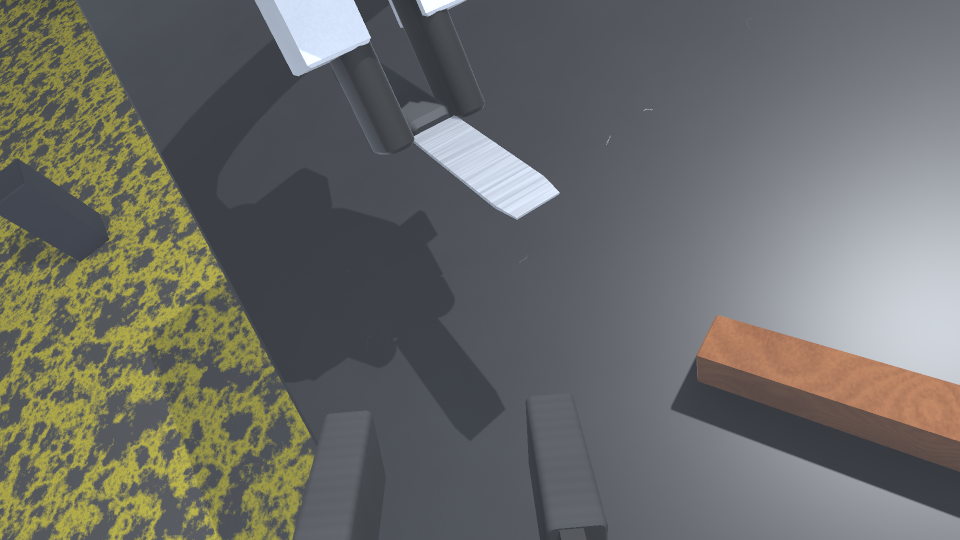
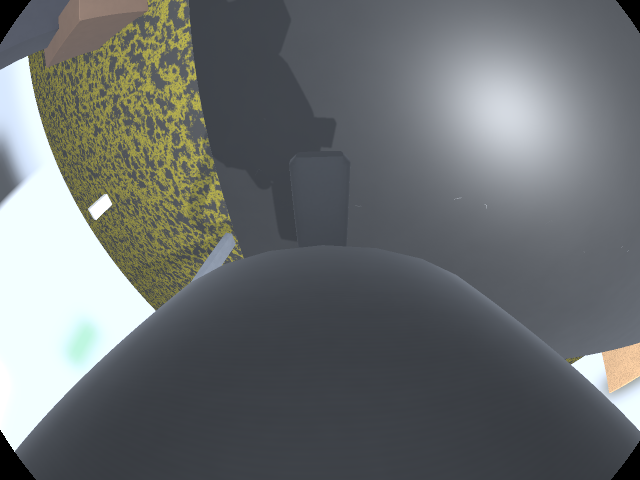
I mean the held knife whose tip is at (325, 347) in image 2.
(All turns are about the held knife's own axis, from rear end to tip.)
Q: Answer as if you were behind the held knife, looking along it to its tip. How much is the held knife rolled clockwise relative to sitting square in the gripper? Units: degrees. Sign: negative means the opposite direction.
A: 0.0
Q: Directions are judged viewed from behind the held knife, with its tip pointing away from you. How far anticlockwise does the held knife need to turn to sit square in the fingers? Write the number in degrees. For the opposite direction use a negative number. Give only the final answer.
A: 0.0
